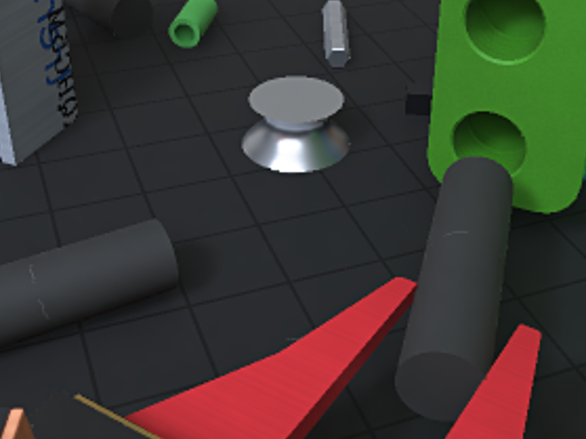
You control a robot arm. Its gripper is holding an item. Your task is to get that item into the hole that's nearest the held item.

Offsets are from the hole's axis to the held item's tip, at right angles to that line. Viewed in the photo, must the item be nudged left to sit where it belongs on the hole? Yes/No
Yes
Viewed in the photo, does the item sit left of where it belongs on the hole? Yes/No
No
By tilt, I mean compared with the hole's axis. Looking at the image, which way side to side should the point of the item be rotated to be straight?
Right
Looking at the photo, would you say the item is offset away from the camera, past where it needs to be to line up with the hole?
Yes
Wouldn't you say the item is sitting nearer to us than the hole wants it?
No
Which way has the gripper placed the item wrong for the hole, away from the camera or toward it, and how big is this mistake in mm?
Away from the camera, 3.8 mm.
